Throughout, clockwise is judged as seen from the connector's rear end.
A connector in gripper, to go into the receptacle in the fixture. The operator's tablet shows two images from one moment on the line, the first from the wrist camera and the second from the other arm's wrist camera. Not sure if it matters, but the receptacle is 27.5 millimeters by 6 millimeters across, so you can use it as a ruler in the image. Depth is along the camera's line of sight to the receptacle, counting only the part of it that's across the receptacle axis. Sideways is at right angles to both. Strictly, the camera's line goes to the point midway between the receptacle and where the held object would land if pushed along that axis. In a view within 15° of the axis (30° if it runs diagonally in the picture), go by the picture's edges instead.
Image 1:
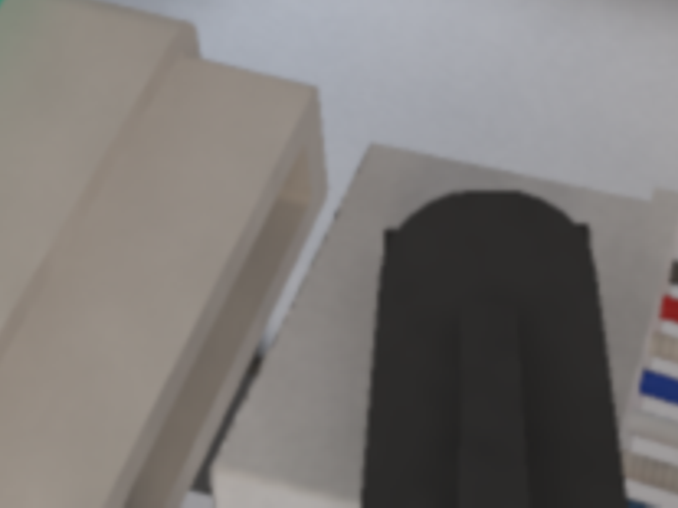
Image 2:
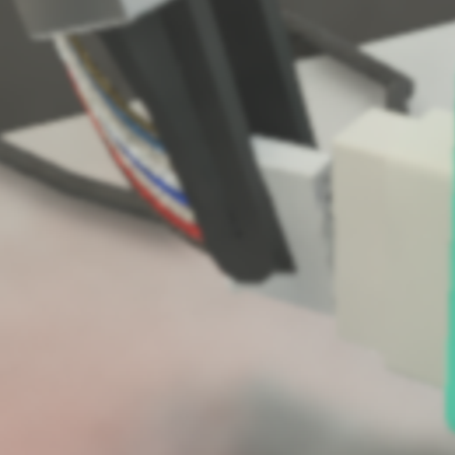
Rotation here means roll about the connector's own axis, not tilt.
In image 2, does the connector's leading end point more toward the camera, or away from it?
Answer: toward
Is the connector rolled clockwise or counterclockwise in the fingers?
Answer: clockwise
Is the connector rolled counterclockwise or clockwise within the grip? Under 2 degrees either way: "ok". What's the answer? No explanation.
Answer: clockwise
